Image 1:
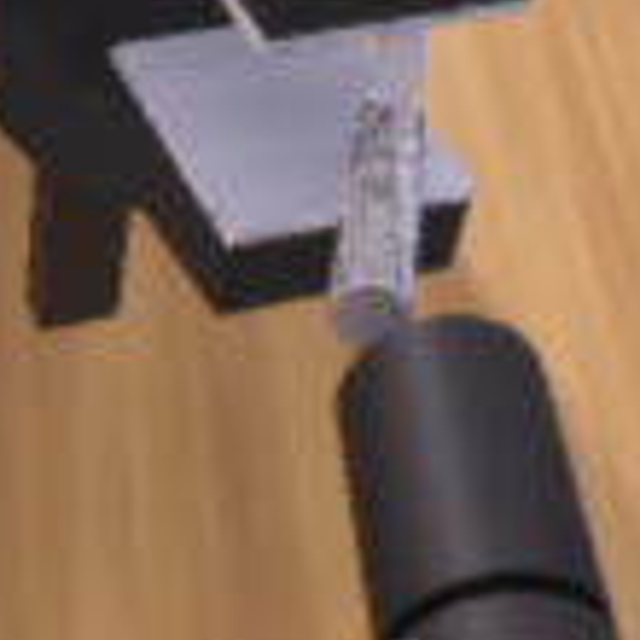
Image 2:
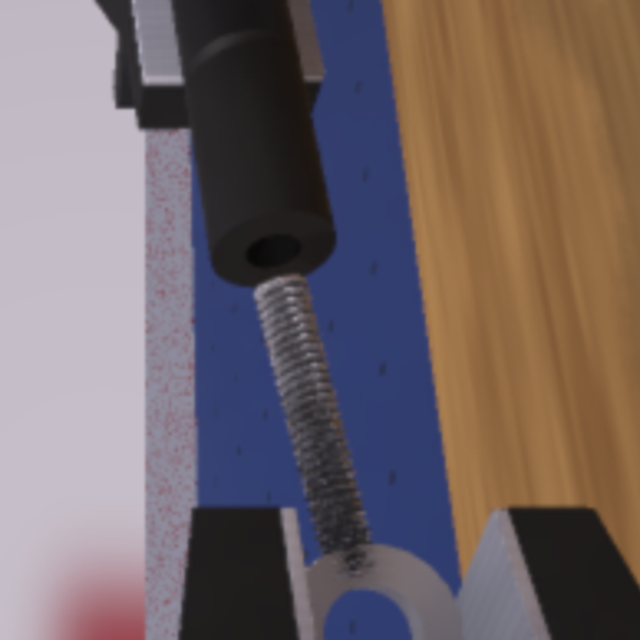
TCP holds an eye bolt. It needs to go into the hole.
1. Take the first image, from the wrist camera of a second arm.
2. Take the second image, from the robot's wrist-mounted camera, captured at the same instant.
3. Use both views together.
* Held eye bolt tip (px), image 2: (279, 286)

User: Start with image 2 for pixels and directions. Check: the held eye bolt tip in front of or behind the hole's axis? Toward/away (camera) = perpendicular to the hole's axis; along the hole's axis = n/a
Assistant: In front

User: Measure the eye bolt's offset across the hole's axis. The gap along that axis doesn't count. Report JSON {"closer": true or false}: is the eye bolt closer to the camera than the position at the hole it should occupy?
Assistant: {"closer": true}
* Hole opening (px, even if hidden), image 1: (439, 398)
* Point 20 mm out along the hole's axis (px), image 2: (306, 439)
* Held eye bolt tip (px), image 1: (369, 316)
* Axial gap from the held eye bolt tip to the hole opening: 6.2 mm
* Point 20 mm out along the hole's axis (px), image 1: (395, 198)

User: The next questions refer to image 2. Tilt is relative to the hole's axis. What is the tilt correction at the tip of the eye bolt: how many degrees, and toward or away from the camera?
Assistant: 12° away from the camera
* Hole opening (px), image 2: (273, 251)
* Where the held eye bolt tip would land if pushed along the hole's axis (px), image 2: (269, 229)
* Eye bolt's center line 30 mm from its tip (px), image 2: (362, 611)
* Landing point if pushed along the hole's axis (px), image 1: (382, 383)
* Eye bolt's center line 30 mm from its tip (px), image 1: (392, 108)

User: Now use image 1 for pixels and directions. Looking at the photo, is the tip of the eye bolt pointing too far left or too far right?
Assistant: It's pointing too far left.

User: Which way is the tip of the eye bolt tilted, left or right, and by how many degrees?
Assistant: Left, 8 degrees
